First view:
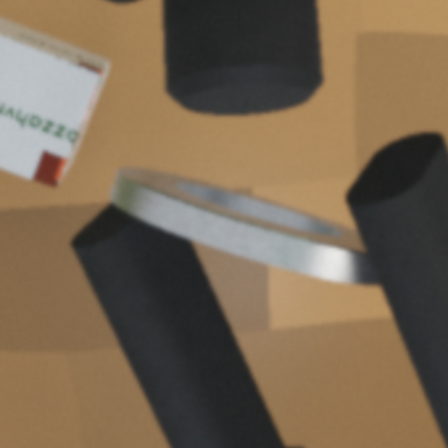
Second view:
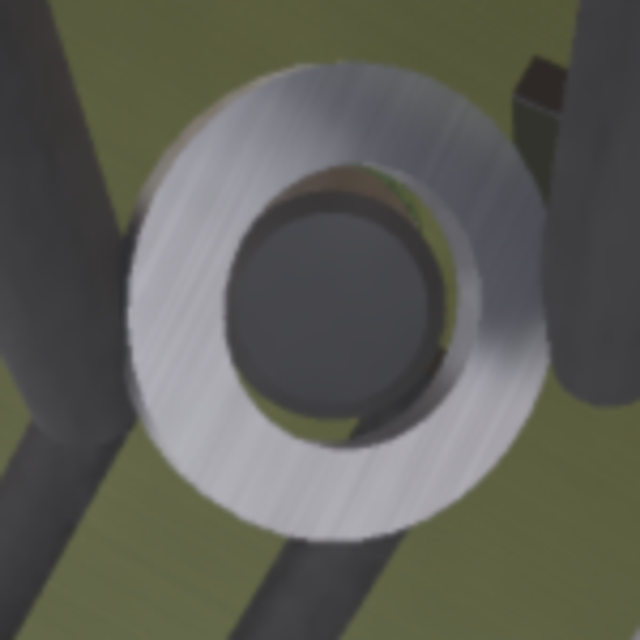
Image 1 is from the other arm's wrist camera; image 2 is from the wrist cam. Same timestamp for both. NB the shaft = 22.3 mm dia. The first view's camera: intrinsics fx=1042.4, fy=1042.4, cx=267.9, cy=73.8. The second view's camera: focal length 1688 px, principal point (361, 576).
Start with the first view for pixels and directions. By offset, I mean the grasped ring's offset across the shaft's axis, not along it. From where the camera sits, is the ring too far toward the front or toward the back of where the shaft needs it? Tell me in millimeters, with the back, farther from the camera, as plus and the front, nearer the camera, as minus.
+2 mm

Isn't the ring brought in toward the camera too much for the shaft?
No

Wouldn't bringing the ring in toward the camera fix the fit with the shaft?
Yes

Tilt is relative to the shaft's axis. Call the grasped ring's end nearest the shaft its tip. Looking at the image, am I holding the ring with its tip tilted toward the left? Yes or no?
No

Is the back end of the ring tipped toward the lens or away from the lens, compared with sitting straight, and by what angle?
Away from the lens, 14°

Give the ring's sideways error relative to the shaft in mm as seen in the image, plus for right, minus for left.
+1 mm

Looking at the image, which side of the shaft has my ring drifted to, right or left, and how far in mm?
Right, 1 mm
